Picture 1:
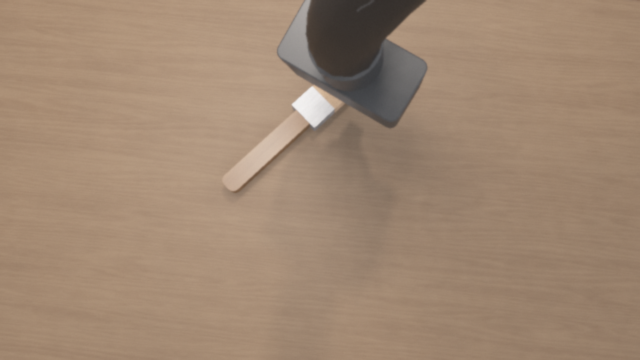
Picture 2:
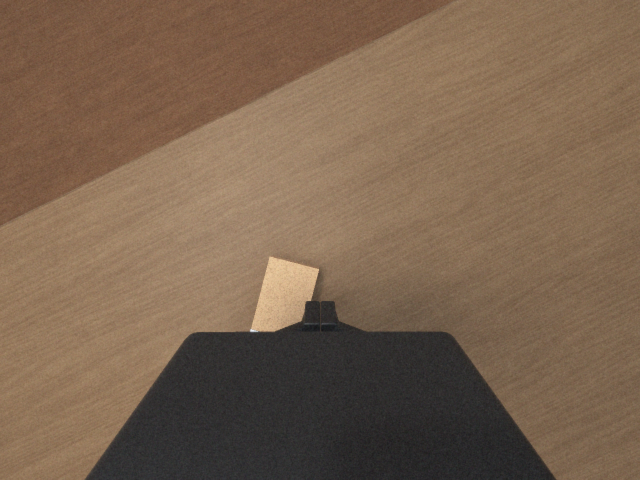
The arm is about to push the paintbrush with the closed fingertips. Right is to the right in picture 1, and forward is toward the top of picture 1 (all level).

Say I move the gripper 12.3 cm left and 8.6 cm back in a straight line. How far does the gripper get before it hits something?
All the way
